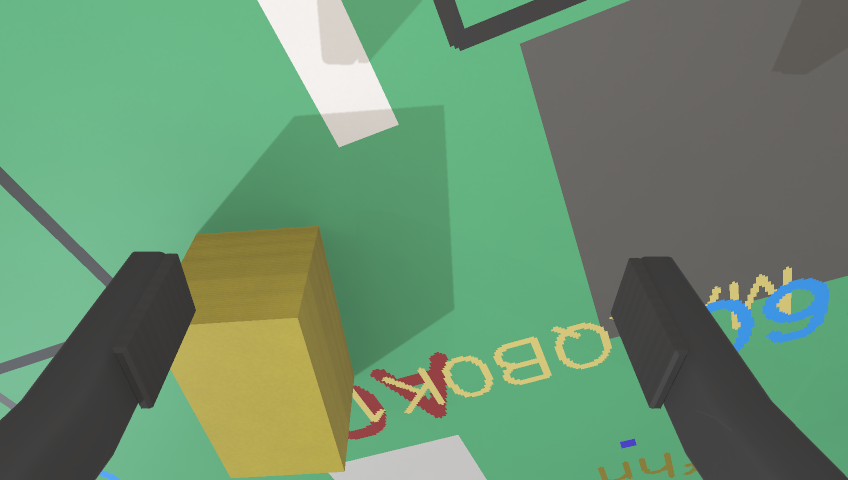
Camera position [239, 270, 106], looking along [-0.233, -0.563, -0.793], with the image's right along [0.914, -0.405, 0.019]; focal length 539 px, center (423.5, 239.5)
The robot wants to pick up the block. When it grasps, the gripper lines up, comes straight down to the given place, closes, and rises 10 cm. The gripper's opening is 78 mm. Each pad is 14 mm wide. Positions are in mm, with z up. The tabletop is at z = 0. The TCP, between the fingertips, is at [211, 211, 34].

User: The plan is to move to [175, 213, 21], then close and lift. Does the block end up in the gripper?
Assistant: Yes.
